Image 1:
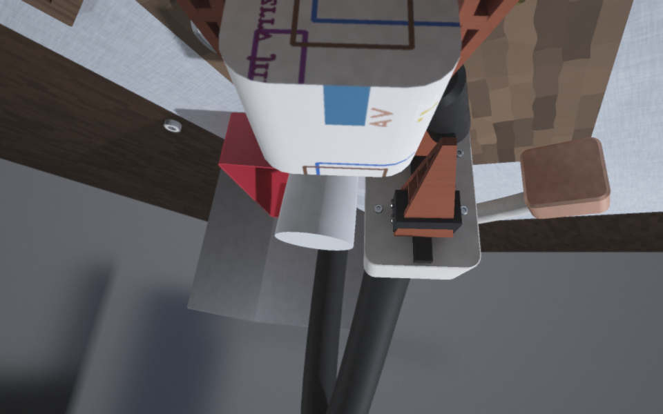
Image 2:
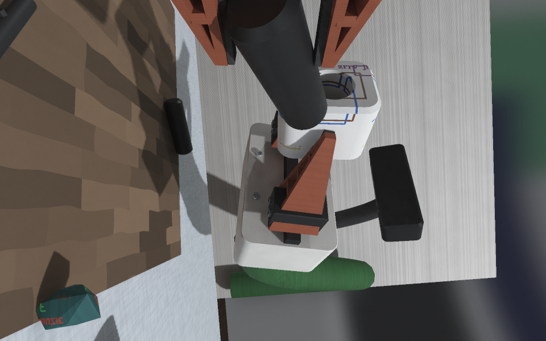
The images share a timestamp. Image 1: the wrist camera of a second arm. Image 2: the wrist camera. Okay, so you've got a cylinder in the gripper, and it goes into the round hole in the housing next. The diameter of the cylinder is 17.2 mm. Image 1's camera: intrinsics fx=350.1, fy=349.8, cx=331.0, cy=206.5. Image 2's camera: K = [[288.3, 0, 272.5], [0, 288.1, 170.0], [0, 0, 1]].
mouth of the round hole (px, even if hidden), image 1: [345, 102]
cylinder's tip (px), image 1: [432, 77]
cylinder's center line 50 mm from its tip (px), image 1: [448, 123]
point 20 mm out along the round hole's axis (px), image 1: [343, 142]
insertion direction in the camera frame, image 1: [-0.01, -0.32, -0.95]
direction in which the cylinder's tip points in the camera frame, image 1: [-0.39, -0.03, -0.92]
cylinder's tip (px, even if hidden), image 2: [305, 110]
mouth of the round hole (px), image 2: [331, 83]
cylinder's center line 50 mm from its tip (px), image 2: [264, 17]
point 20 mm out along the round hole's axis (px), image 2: [340, 41]
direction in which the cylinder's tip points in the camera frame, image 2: [0.28, 0.22, 0.93]
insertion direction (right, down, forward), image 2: [-0.01, 0.58, 0.81]
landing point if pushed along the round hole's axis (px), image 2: [303, 121]
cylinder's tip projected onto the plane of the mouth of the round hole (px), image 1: [438, 62]
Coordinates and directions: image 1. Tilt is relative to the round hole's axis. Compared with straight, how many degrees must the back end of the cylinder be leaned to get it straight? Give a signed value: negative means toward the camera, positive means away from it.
-22°
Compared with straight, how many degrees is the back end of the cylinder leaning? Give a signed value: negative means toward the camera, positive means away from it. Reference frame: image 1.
+22°
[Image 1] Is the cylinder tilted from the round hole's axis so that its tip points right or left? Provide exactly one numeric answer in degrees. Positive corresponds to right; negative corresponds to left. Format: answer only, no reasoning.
-18
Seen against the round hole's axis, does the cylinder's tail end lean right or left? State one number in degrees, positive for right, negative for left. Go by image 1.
18
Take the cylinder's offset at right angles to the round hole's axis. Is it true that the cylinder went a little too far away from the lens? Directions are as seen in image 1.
Yes
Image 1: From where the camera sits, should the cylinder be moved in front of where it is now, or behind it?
in front
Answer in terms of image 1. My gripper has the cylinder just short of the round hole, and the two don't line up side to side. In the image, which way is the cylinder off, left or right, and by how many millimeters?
Right, 21.0 mm
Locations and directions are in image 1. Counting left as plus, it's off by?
-21.0 mm
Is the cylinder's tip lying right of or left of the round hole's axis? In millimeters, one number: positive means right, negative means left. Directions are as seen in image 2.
-8.9
